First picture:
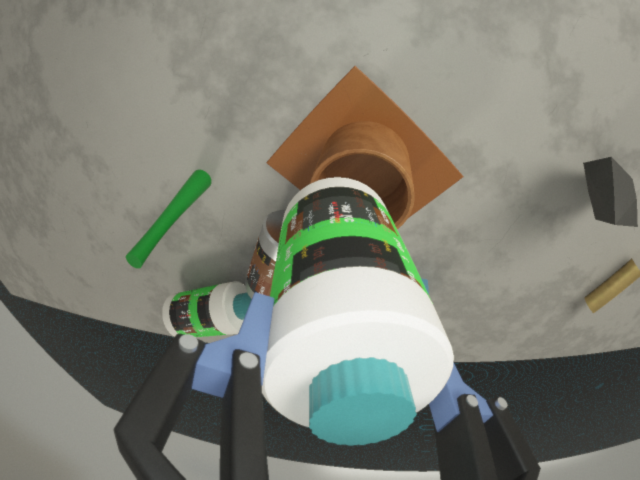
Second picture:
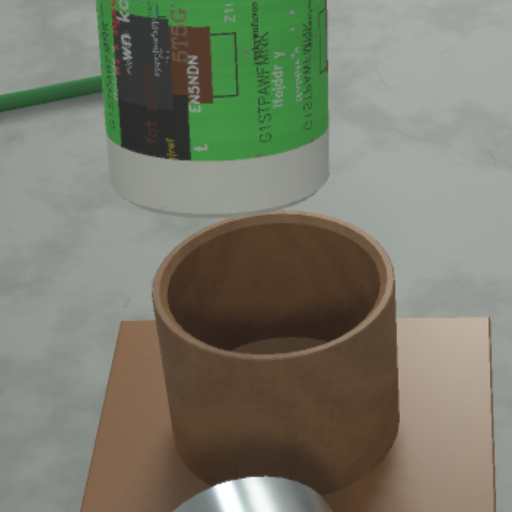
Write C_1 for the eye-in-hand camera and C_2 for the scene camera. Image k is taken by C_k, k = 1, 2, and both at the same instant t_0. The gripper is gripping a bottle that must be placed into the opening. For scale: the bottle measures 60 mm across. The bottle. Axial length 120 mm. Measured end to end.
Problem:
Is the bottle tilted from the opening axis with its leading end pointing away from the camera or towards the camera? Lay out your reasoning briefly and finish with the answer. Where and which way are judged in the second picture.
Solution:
If it were straight, the bottle would be seen about 56° from end-on
It's seen about 71° from end-on
Its rear end leans 71 - 56 = 15° away from the camera, so its leading end points towards the camera
Answer: towards
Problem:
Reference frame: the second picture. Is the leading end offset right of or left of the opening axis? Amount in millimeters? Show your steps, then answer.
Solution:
Leading end at [220, 182], opening at [273, 280]
Gap along the axis ≈ 38.5 mm
Pushed straight in, it lands at [232, 292]
Its miss has a component of 41.4 px left
Scale that way ≈ 3.45 px/mm
Offset = 41.4 / 3.45 = 12.0 mm
Answer: left, 12.0 mm
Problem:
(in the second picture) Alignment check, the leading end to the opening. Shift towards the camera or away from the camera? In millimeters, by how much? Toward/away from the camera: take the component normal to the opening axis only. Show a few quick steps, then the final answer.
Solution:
The second picture: leading end at [220, 182], opening at [273, 280]
The first picture: leading end at [335, 227], opening at [361, 198]
Let g be the gap along the axis, d the offset away from the second picture's camera, and s the offset to the right in the second picture
s ≈ -12.0 mm
In the second picture it looks 28.2 mm out along the axis: 0.79 g + 0.61 d + 0.01 s = 28.2
In the first picture it looks 17.7 mm out along the axis: 0.52 g - 0.73 d + 0.43 s = 17.7
Solving: g = 38.7 mm, d = -3.7 mm
Answer: away, 3.7 mm
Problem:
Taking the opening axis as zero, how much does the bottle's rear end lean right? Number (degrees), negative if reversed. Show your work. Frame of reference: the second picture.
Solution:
Leading end at [220, 182]
30 mm back along its center line: [215, 74]
If it were straight, that would be at [209, 87]
The difference has a component of 6.9 px right
At about 3.79 px/mm, that's 6.9 / 3.79 = 1.8 mm
Its rear end leans asin(1.8 / 30) = 3° that way, so its leading end points left
Answer: +3
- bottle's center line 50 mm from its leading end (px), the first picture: [343, 278]
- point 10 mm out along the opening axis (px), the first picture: [360, 206]
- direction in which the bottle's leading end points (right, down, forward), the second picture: [0.01, 0.88, 0.47]
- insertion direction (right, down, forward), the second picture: [0.05, 0.73, 0.68]
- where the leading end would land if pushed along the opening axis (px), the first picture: [343, 192]
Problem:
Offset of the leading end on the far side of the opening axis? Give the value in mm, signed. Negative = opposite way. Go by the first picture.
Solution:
-2.2
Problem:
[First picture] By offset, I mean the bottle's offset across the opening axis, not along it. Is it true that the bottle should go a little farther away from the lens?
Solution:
Yes
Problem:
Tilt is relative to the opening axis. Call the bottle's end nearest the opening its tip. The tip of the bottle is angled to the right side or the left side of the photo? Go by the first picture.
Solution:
It is angled to the left side.
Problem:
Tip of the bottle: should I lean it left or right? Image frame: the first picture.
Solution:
Right.
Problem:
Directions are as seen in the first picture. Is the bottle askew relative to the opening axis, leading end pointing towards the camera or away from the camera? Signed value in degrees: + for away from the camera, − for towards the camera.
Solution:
+12
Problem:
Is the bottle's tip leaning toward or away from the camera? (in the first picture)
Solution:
It's leaning away from the camera.
